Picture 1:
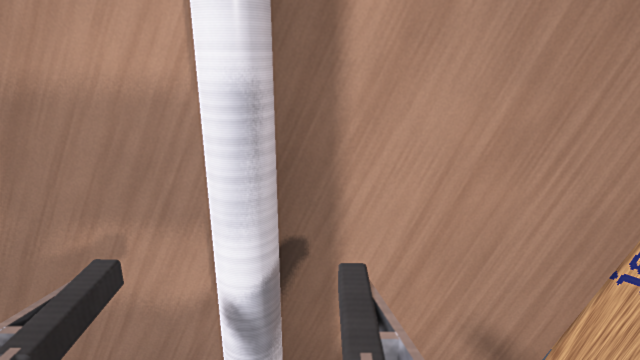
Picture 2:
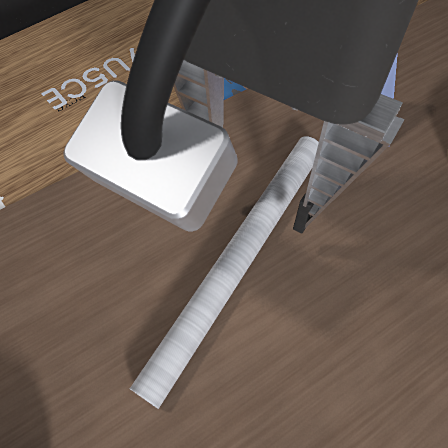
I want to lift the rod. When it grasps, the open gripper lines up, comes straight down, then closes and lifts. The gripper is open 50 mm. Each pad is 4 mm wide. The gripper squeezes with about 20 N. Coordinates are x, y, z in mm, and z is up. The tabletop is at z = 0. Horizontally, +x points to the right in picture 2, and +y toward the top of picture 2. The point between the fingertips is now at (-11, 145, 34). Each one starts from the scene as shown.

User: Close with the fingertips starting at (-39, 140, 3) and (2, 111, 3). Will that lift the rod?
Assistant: Yes

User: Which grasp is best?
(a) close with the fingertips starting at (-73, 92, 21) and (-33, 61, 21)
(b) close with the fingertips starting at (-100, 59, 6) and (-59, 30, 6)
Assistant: (b)

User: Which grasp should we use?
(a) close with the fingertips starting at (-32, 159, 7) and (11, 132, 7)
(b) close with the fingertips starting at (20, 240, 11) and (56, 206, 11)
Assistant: (a)
